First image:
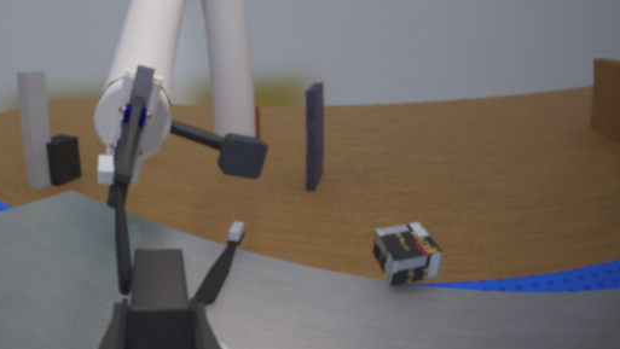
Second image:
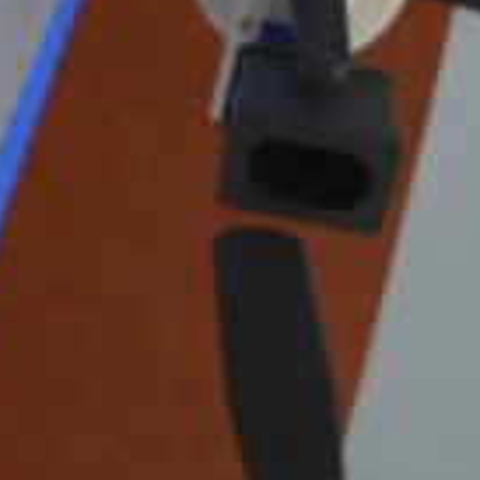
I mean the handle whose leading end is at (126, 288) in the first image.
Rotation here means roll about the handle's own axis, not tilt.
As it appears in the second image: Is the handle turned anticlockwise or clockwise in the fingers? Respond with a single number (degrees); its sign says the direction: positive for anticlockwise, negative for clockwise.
-9
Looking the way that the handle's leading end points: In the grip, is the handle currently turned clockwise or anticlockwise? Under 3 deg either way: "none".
Clockwise
